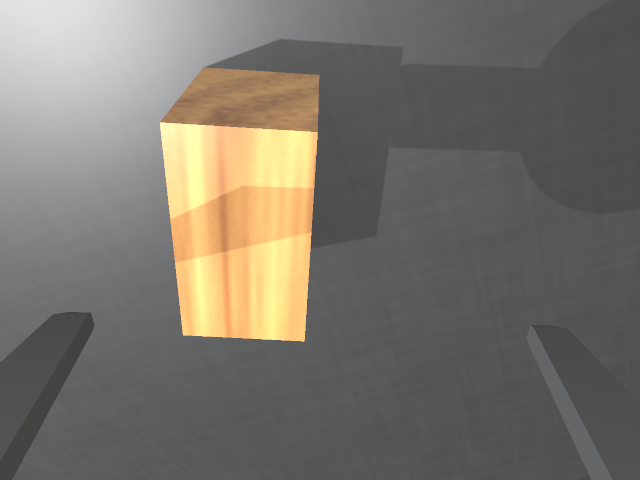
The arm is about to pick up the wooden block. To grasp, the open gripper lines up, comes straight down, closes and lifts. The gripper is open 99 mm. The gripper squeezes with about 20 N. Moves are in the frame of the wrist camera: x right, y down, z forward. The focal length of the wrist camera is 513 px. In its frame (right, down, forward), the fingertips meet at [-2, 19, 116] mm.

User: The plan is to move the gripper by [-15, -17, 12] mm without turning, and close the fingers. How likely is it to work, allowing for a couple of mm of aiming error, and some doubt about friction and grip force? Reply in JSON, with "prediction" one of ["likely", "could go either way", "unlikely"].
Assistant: {"prediction": "could go either way"}
